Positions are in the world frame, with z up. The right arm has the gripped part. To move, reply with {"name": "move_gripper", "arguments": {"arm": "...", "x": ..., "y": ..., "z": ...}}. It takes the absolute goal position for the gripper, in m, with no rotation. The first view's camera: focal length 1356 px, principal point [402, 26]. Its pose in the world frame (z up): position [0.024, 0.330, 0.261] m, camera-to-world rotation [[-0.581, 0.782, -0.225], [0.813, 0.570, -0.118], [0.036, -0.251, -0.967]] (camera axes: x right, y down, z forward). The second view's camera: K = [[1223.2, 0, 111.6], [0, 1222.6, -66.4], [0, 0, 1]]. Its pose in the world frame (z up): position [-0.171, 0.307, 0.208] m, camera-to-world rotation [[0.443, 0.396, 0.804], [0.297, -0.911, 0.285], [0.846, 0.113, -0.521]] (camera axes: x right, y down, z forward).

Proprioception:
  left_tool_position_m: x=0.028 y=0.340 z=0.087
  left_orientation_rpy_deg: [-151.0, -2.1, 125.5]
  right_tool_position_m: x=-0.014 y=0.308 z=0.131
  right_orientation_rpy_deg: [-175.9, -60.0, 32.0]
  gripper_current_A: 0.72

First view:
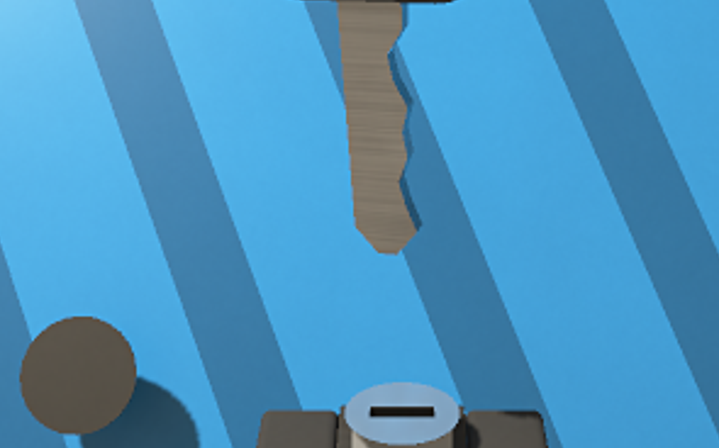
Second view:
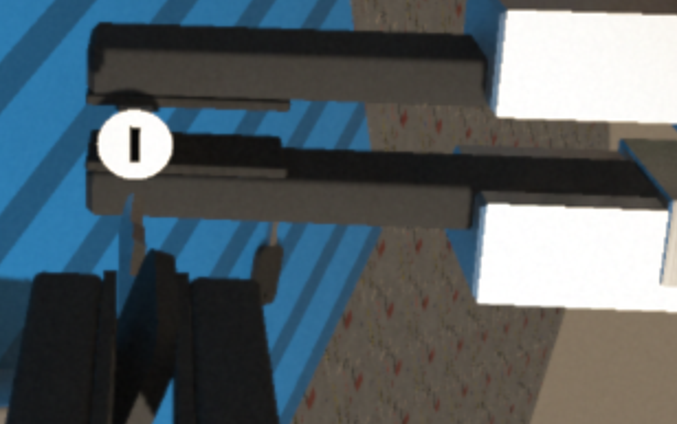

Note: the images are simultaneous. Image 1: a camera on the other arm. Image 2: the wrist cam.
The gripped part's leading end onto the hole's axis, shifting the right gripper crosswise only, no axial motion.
{"name": "move_gripper", "arguments": {"arm": "right", "x": -0.015, "y": 0.309, "z": 0.131}}
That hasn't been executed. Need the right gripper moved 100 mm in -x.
{"name": "move_gripper", "arguments": {"arm": "right", "x": -0.114, "y": 0.308, "z": 0.131}}
